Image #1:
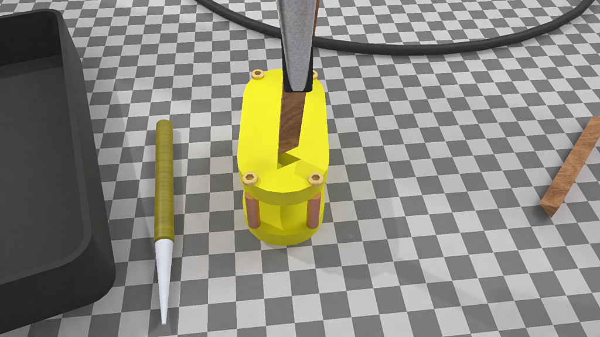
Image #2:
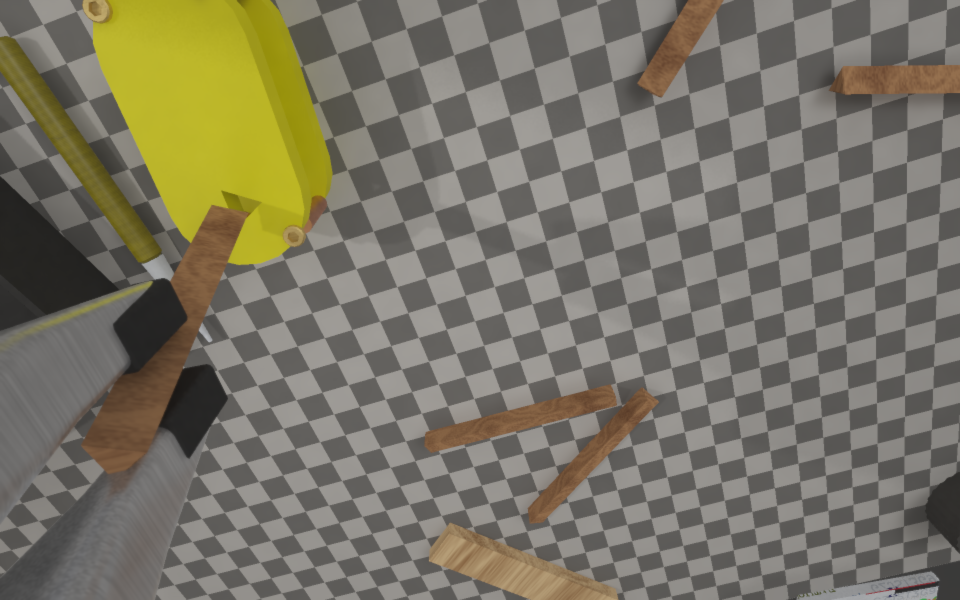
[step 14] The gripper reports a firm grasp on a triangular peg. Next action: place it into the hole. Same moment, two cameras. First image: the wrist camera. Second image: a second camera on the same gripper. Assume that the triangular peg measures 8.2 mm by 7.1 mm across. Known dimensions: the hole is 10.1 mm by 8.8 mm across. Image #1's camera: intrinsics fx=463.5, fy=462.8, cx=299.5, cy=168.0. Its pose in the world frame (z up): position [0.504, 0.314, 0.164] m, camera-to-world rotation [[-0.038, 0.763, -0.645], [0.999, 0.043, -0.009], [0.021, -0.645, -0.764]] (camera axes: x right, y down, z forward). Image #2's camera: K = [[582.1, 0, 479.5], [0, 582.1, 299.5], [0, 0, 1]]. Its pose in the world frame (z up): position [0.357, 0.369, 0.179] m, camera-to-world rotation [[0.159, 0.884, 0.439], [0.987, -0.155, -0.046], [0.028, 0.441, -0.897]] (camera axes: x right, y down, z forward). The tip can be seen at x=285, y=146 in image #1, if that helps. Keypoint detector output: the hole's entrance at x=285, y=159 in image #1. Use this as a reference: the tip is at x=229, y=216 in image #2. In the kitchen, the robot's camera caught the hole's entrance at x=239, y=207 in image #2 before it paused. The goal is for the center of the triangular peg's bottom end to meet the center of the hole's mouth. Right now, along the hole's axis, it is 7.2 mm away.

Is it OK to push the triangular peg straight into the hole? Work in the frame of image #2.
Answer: Not yet. Swing the triangular peg's tail end 5° to the left and 10° toward the top of the picture, pivoting on its tip. Then slide it straight in.
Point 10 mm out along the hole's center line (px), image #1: x=285, y=140
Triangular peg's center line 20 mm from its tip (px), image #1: x=288, y=113
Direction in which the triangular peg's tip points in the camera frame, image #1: [-0.08, 0.49, 0.87]
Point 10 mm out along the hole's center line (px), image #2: x=225, y=219
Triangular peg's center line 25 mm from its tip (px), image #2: x=202, y=274
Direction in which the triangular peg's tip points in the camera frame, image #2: [-0.12, -0.58, 0.80]
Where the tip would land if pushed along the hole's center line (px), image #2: x=239, y=207
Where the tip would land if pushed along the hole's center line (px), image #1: x=285, y=159
